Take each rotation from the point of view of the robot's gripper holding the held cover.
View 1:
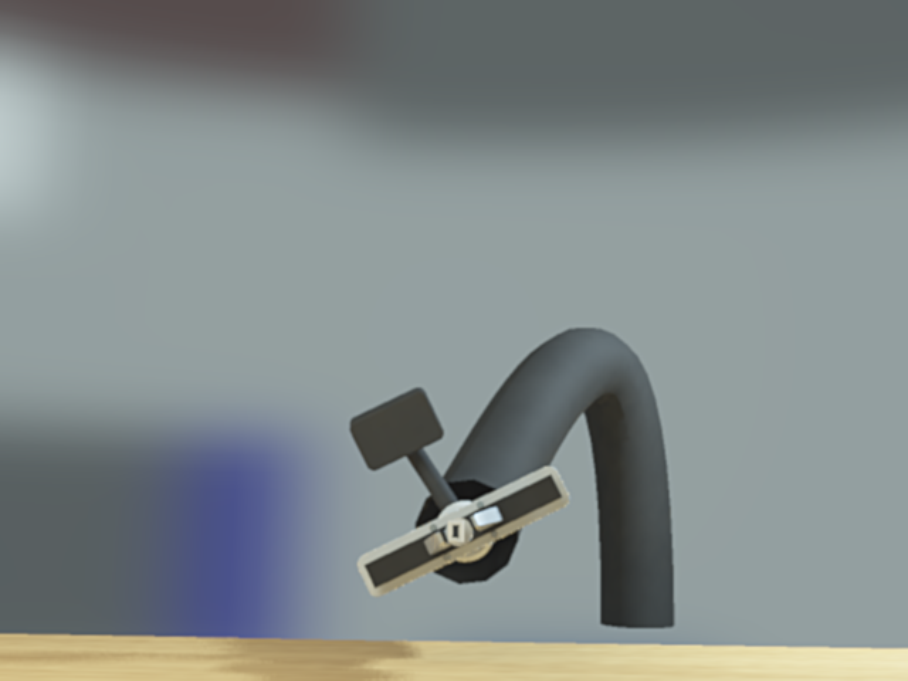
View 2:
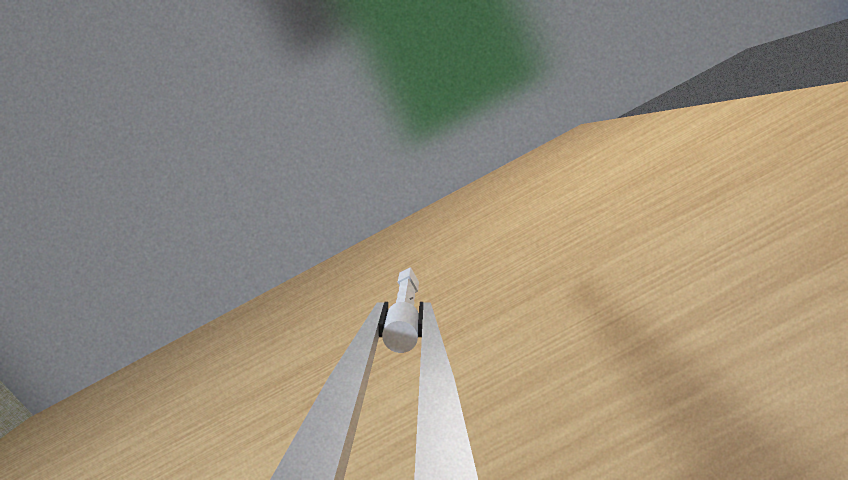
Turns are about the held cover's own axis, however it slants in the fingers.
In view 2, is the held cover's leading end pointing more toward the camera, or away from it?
away

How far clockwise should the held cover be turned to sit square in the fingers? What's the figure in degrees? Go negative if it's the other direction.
27
